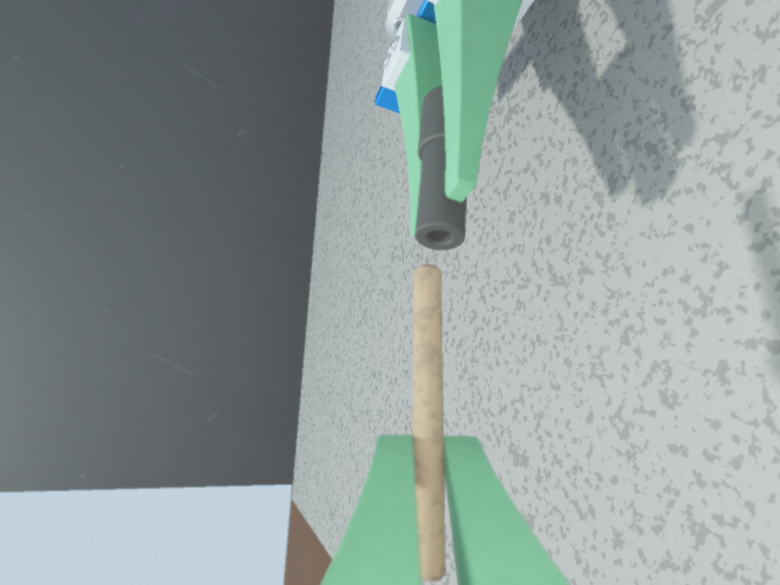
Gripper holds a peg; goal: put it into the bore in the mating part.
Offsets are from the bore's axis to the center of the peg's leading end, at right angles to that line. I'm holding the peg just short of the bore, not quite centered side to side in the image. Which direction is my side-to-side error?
Leftward.
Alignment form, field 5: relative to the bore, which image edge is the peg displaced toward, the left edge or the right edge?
Left edge
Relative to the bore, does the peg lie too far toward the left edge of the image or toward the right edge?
It lies too far toward the left edge.
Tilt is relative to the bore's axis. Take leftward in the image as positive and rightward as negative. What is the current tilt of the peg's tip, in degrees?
5°
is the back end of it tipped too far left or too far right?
right
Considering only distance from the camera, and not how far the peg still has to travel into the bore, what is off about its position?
It is too close to the camera
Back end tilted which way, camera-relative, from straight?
Away from the camera.
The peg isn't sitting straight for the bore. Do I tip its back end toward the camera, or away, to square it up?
Toward
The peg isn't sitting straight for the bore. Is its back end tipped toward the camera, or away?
Away
